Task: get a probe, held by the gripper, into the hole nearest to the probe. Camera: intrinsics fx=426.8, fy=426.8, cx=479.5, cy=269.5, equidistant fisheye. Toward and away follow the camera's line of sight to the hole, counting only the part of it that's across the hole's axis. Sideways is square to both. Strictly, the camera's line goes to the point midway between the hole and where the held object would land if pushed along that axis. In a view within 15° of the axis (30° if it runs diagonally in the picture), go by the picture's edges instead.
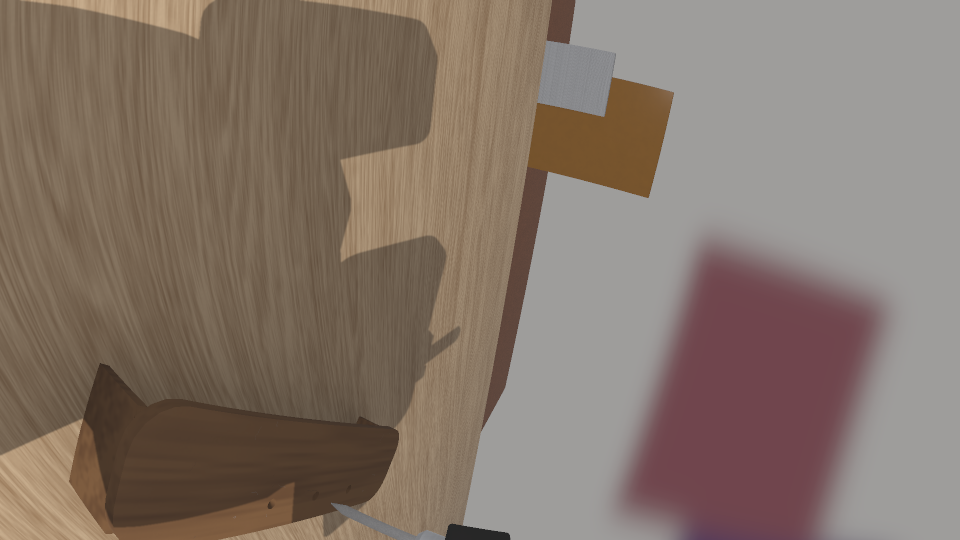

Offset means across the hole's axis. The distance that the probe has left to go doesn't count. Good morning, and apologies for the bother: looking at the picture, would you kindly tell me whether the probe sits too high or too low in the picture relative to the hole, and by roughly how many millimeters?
Too high, by 0.8 mm
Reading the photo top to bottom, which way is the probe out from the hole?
Toward the top
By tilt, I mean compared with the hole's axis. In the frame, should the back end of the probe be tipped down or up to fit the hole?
down
